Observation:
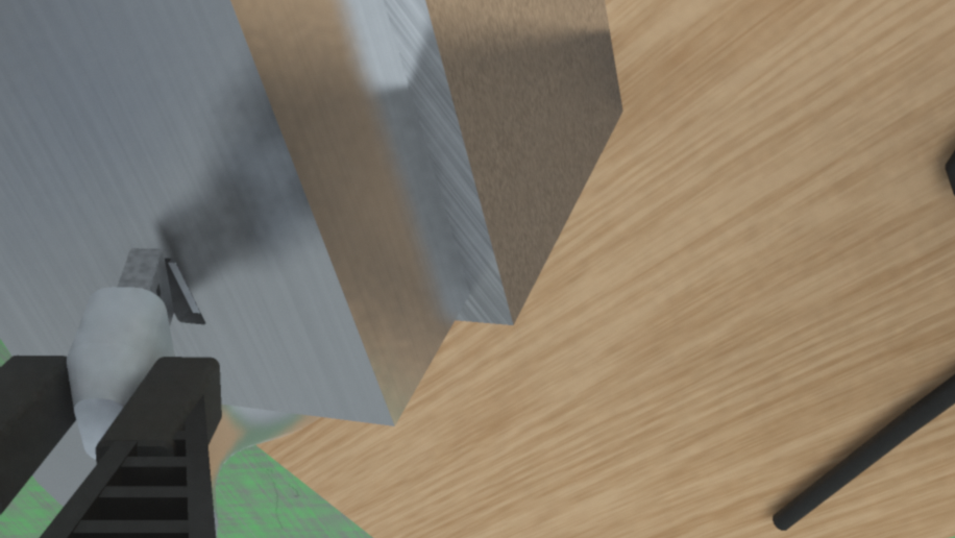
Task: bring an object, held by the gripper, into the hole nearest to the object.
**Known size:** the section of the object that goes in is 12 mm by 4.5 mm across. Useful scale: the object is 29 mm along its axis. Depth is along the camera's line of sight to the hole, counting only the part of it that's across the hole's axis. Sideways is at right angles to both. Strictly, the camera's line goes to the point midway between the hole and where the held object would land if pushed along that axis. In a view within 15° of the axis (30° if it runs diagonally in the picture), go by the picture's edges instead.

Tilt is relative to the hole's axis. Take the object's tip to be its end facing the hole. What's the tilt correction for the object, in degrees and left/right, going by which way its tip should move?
15° right

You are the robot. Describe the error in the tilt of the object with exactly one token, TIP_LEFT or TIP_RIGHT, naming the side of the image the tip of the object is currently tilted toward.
TIP_LEFT

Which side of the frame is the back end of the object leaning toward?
Right

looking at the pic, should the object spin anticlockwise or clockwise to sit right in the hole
anticlockwise

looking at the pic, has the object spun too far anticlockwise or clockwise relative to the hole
clockwise

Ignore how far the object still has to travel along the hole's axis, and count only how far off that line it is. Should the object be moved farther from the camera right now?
Yes

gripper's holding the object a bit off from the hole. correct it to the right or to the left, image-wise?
to the right

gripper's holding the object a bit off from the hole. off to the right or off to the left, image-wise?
to the left

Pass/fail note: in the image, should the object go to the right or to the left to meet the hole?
To the right

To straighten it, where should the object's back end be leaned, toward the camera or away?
It should be leaned away from the camera.

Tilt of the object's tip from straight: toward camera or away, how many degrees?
Away, 17°

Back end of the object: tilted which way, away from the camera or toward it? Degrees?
Toward the camera, 17°
